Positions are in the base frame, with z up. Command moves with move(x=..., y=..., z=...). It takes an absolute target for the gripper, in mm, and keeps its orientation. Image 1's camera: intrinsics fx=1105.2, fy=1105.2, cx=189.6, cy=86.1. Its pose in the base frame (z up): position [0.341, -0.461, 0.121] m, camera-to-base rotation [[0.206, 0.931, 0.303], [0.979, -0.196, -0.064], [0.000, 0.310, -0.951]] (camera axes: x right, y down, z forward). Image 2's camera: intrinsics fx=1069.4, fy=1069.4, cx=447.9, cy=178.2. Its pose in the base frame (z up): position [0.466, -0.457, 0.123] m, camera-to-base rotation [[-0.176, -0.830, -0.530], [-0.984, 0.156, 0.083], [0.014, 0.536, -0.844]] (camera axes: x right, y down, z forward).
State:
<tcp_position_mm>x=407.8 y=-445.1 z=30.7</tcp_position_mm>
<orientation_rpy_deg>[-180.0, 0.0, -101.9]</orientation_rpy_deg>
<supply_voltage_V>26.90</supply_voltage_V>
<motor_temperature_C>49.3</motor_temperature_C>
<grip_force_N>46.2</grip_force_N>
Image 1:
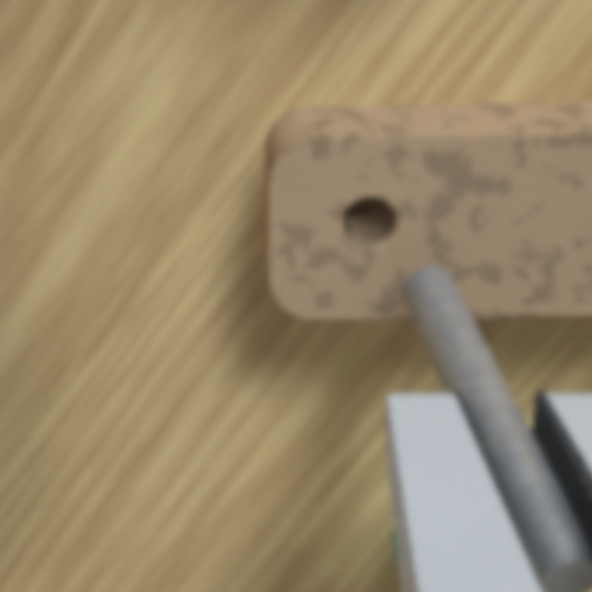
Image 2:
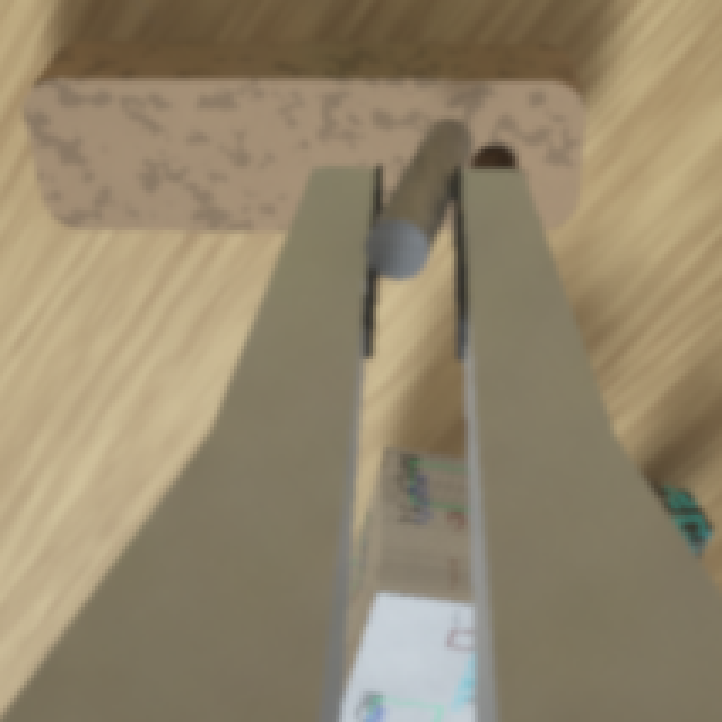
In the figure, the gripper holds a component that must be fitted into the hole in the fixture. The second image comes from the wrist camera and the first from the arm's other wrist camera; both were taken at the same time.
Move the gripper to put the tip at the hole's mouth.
move(x=401.1, y=-449.6, z=26.8)
